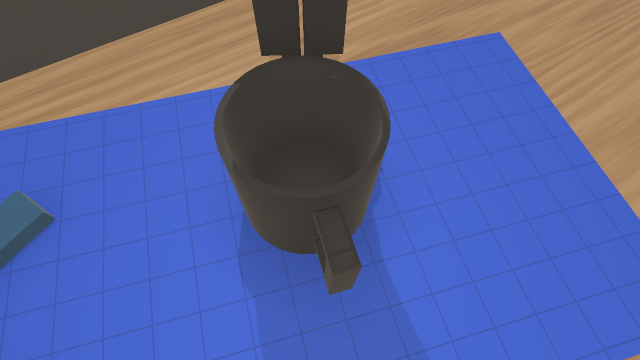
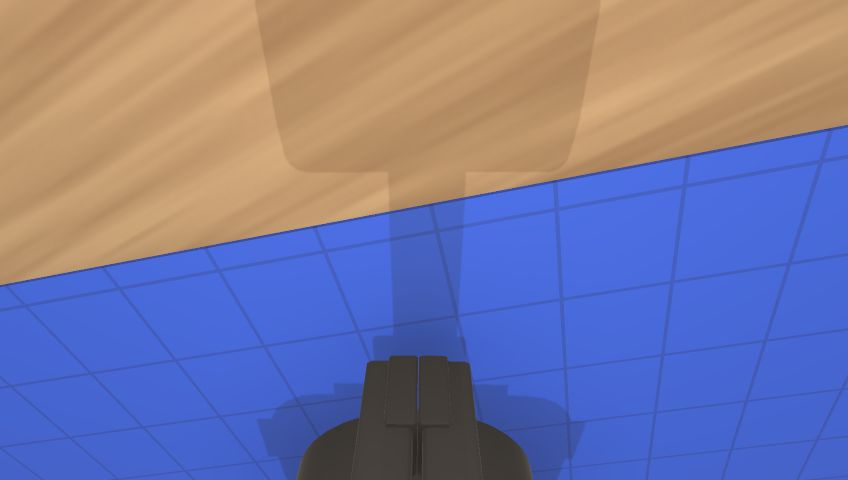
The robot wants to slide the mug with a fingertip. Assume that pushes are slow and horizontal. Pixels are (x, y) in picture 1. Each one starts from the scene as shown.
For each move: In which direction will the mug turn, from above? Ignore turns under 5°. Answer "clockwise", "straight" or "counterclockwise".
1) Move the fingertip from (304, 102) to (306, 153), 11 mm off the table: straight
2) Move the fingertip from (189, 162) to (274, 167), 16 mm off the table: clockwise
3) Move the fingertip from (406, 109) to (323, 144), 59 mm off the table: straight
